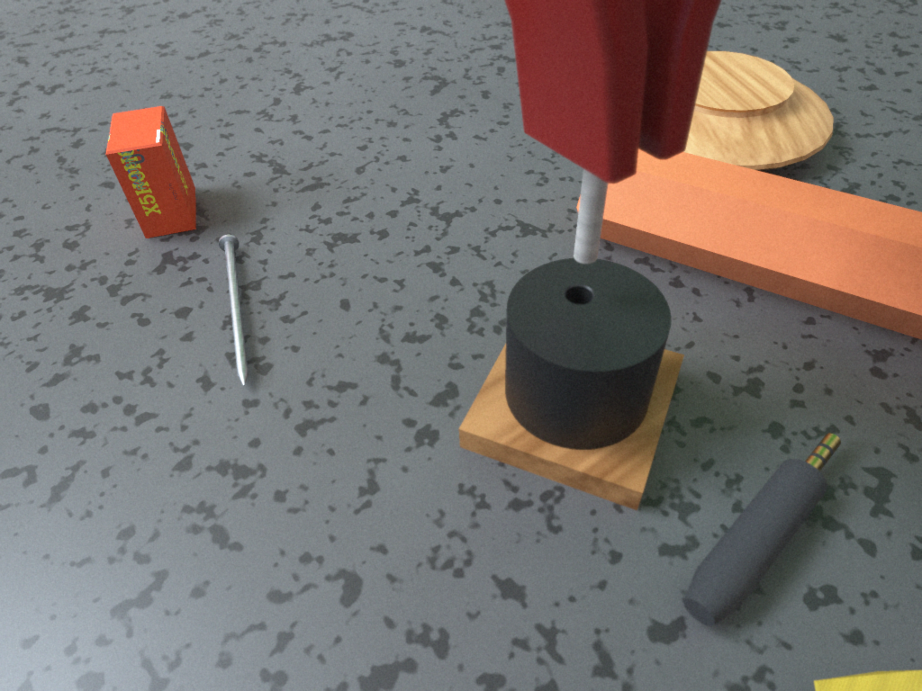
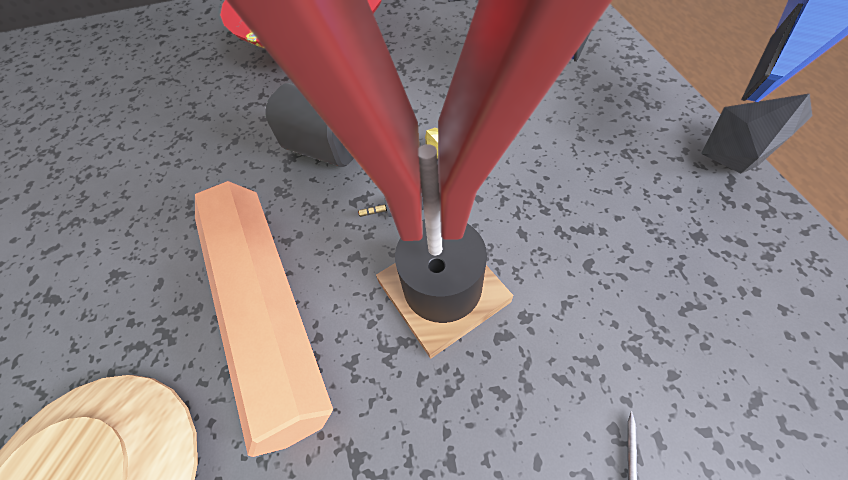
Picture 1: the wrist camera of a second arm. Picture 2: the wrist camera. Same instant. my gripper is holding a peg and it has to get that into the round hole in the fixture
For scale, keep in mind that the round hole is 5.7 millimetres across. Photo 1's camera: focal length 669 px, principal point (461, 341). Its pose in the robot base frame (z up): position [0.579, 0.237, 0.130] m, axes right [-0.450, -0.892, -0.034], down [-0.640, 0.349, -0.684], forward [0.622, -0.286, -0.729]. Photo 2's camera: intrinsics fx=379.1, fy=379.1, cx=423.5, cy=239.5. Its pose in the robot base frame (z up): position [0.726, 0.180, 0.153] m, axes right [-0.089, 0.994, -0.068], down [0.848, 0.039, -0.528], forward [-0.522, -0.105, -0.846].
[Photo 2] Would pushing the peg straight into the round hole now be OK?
Yes. It's lined up and straight, so push it straight in.
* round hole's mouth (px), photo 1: (579, 294)
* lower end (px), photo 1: (585, 256)
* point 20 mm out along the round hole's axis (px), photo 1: (589, 216)
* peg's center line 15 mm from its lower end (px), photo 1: (593, 192)
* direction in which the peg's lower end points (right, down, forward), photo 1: [0.03, 0.68, 0.73]
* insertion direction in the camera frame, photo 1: [0.03, 0.68, 0.73]
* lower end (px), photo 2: (435, 249)
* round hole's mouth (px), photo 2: (436, 265)
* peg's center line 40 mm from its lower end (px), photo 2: (428, 166)
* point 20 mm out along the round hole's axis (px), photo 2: (434, 235)
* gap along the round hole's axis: 10.6 mm
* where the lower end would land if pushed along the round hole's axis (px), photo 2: (436, 264)
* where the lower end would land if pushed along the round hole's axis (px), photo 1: (580, 295)
